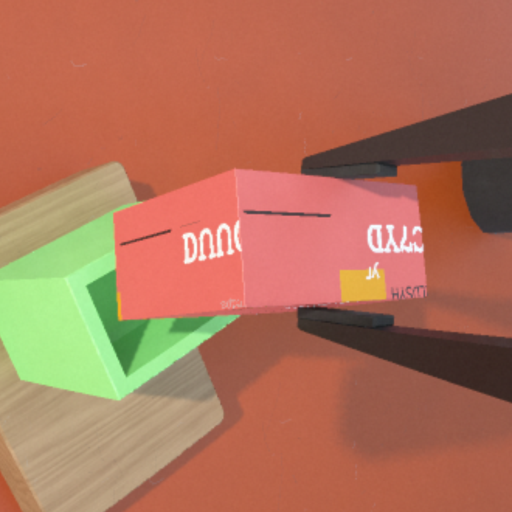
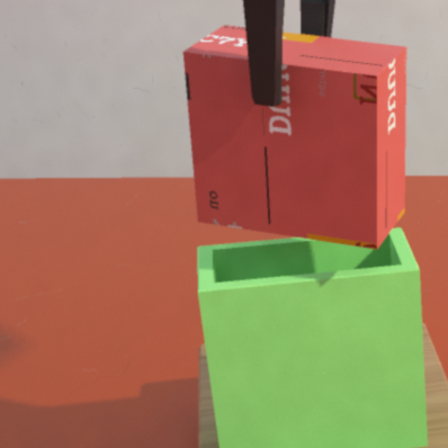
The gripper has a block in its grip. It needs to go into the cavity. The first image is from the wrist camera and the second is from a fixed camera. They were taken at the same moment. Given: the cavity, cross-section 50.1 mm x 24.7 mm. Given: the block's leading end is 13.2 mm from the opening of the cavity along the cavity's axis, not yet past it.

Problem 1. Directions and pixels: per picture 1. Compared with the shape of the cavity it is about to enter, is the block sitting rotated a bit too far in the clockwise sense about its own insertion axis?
Yes
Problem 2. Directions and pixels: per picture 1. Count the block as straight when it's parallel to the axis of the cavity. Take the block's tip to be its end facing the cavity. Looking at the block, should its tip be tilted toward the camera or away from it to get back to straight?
toward
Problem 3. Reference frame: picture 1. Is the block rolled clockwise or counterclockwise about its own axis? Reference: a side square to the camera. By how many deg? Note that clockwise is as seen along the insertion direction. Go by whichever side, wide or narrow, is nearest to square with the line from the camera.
9° clockwise
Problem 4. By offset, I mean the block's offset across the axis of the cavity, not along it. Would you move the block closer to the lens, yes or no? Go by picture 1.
No
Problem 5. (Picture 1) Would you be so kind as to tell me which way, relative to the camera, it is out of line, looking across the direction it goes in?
Toward the camera
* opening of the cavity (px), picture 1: (181, 285)
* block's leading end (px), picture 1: (207, 266)
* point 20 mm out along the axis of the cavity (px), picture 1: (233, 283)
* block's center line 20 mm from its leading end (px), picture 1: (259, 255)
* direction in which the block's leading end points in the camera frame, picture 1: [-0.51, 0.18, 0.84]
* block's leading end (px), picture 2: (302, 217)
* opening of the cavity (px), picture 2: (305, 257)
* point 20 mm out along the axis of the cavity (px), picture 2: (298, 187)
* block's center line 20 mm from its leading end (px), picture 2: (300, 146)
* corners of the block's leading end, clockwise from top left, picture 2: (197, 222), (235, 187), (404, 212), (376, 249)
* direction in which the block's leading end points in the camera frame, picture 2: [-0.04, 0.84, 0.54]
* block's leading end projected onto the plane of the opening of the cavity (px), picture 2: (307, 263)
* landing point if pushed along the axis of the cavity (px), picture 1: (173, 268)
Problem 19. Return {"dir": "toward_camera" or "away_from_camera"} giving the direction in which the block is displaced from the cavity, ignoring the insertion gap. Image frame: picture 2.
{"dir": "toward_camera"}
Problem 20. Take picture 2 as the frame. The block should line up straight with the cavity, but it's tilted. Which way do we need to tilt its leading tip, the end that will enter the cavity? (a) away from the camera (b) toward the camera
b
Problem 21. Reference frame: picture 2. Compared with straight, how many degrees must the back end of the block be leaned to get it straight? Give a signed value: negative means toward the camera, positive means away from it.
+5°
